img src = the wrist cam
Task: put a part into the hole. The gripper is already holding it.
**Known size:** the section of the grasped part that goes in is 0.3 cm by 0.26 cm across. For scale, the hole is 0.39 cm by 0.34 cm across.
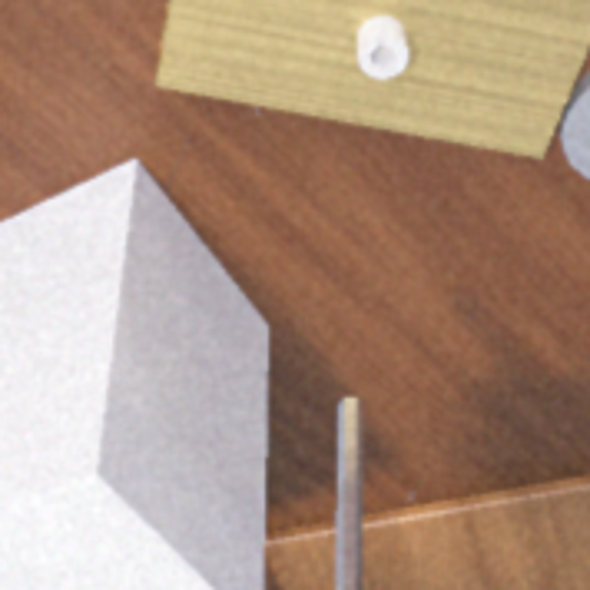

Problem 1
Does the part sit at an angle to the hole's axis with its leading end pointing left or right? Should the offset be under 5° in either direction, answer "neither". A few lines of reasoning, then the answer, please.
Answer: Leading end at (350, 404)
20 mm back along its center line: (349, 523)
If it were straight, that would be at (355, 525)
The difference has a component of 4.9 px left
At about 8.41 px/mm, that's 4.9 / 8.41 = 0.6 mm
Its back end leans asin(0.6 / 20) = 2° that way, so its leading end points right
Answer: neither
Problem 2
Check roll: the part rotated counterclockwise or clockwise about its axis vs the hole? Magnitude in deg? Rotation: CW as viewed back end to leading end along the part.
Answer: Can't tell exactly from this view: somewhere between 4° counterclockwise and 44° counterclockwise. I'd look again from closer, or from another side.
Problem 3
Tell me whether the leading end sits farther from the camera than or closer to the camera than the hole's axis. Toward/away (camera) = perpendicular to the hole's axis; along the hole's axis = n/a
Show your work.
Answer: Leading end at (350, 404), hole at (383, 56)
Gap along the axis ≈ 40.2 mm
Pushed straight in, it lands at (343, 208)
Its miss has a component of 149.0 px farther from the camera
Scale that way ≈ 5.85 px/mm
Offset = 149.0 / 5.85 = 25.5 mm
Answer: Farther
